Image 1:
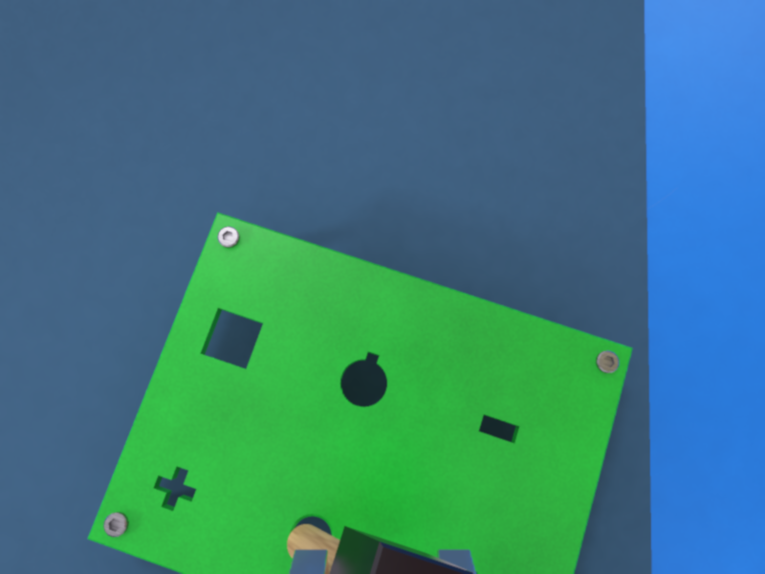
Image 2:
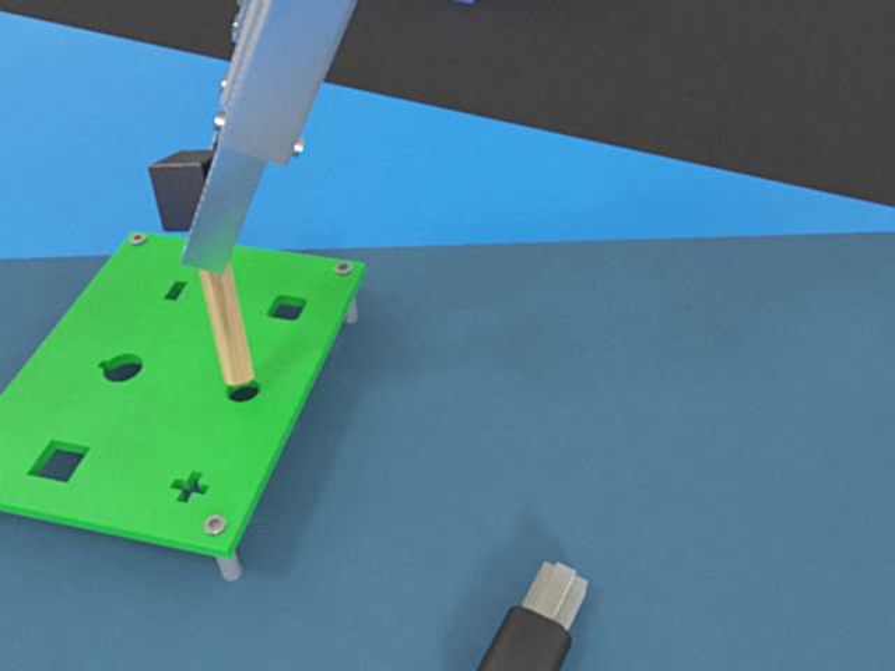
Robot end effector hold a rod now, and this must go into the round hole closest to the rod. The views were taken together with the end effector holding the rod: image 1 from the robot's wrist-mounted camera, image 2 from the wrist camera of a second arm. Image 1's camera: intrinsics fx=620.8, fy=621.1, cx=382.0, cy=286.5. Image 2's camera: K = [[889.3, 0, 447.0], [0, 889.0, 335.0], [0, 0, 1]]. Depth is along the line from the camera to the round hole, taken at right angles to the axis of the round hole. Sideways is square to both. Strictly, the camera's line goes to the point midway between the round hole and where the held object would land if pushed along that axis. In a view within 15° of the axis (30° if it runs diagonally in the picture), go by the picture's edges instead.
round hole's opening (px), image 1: (311, 537)
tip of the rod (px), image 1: (304, 543)
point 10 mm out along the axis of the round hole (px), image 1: (306, 547)
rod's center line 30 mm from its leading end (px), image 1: (343, 569)
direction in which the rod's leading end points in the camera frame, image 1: [-0.35, 0.22, 0.91]
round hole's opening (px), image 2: (242, 388)
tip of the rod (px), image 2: (239, 378)
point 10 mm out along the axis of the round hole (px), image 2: (236, 364)
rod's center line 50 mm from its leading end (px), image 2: (200, 205)
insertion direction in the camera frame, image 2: [0.02, 0.71, 0.70]
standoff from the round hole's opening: 5.5 mm
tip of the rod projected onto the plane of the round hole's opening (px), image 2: (243, 391)
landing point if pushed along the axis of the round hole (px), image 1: (307, 537)
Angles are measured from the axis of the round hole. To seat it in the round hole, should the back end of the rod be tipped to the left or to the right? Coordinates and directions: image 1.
left
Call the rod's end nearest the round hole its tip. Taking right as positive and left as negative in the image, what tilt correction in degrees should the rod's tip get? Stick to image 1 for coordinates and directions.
20°
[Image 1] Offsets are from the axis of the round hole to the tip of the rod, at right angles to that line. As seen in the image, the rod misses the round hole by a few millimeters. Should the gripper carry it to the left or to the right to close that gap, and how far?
To the right, 1.0 mm
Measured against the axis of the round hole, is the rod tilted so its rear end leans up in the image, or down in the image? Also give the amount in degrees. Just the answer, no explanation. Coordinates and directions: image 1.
up, 3 degrees
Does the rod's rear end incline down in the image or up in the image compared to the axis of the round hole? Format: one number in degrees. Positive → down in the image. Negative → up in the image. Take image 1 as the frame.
-3
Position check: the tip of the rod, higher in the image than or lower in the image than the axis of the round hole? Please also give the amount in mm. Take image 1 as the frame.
lower, 0.1 mm
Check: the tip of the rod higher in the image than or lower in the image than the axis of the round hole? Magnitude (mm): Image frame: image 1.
lower, 0.1 mm
